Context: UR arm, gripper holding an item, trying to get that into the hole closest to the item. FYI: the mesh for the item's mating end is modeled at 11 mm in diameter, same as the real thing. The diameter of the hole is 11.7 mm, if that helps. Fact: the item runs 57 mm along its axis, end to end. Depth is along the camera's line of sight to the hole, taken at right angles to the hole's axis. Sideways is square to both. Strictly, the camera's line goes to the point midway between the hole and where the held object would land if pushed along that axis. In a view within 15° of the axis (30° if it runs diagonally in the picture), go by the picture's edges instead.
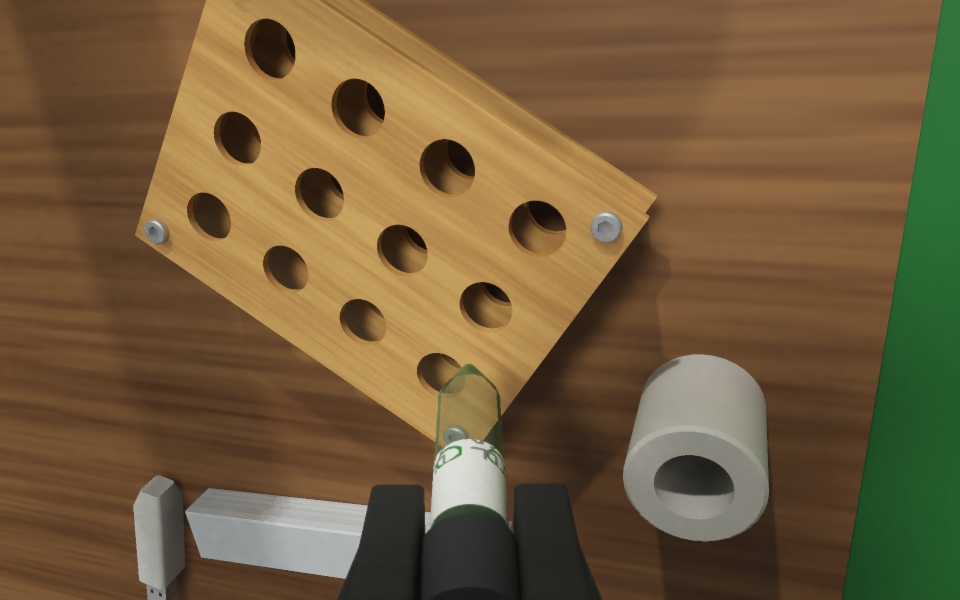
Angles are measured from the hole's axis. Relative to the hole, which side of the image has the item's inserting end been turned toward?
Left
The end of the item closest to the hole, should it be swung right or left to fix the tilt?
It should be swung right.
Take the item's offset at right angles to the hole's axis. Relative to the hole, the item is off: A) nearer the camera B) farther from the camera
B
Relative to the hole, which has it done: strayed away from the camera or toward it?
away
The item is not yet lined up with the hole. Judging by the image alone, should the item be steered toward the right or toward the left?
Toward the left
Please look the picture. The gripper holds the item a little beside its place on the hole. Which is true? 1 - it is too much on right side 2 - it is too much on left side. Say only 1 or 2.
1
